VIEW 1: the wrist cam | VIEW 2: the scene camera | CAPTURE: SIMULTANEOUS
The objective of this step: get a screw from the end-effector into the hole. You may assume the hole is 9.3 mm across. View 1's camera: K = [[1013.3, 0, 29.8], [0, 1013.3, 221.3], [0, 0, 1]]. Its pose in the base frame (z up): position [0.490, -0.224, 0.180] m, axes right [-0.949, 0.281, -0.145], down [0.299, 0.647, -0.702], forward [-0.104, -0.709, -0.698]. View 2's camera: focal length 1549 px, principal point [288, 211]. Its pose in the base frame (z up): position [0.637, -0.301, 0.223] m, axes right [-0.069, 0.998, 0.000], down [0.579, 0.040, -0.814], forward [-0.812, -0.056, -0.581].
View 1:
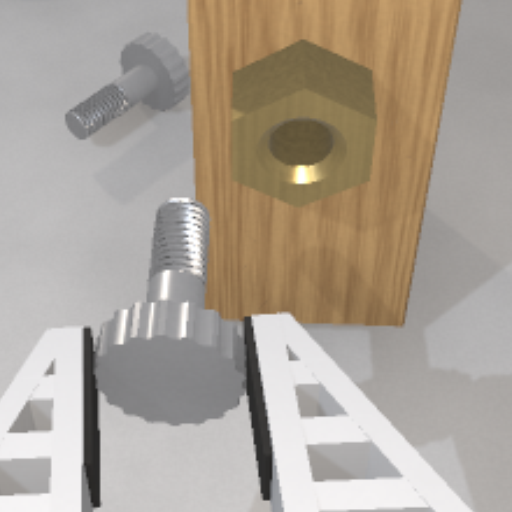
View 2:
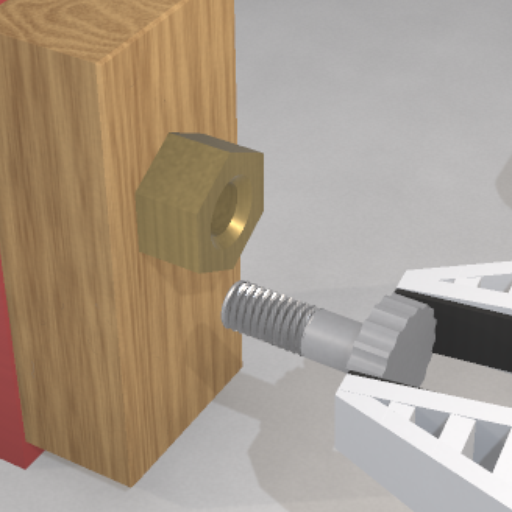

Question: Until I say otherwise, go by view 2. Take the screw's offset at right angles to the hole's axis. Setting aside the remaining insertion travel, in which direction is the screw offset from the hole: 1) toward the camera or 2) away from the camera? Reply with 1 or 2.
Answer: 1
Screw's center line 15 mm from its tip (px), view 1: [176, 294]
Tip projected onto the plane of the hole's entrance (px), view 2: [175, 282]
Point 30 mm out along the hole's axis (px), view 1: [305, 309]
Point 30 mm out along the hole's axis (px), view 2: [397, 269]
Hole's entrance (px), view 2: [231, 212]
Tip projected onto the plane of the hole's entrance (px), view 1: [187, 166]
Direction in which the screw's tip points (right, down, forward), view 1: [0.17, -0.71, 0.68]
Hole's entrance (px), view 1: [301, 151]
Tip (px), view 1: [183, 215]
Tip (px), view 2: [233, 303]
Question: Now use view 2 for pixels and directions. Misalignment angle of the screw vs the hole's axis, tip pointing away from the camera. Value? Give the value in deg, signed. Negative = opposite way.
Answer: 0.0
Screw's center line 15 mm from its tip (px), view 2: [319, 335]
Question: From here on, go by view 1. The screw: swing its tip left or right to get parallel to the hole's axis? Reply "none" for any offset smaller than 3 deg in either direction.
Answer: none
